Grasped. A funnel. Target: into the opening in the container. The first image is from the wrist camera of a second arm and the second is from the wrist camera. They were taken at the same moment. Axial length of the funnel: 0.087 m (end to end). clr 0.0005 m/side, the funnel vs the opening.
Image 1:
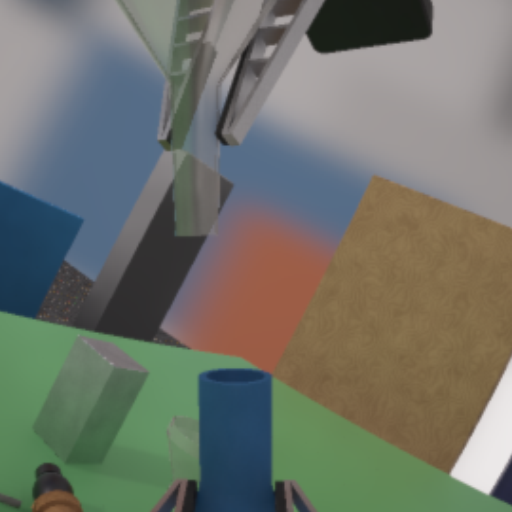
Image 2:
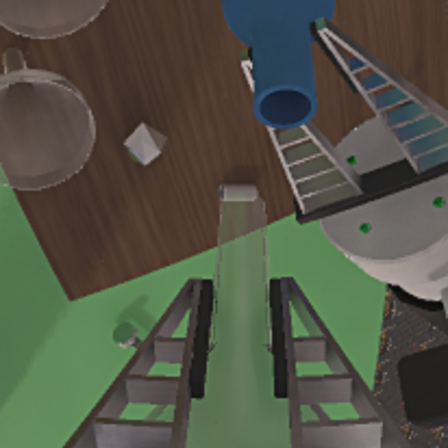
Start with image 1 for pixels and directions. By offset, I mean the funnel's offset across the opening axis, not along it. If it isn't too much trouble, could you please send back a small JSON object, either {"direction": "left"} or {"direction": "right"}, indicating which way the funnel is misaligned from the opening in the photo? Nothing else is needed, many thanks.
{"direction": "left"}
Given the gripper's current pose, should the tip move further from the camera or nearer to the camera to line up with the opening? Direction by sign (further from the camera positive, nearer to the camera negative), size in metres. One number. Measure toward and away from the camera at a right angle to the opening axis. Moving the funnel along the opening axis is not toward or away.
-0.0073
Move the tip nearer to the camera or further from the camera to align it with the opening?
Nearer
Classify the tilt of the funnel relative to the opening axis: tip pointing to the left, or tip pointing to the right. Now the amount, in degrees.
Right, 1°
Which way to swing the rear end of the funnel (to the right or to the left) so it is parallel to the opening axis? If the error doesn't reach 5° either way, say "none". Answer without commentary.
none
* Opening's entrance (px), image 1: (235, 375)
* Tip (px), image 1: (196, 235)
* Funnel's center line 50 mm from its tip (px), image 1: (195, 52)
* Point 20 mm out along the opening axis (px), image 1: (235, 299)
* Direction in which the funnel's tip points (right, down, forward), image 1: [0.02, 0.99, -0.13]
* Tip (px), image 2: (243, 204)
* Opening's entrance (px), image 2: (285, 107)
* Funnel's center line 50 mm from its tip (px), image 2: (239, 386)
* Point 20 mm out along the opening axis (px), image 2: (288, 159)
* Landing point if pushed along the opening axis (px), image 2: (243, 105)
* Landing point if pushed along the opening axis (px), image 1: (197, 369)
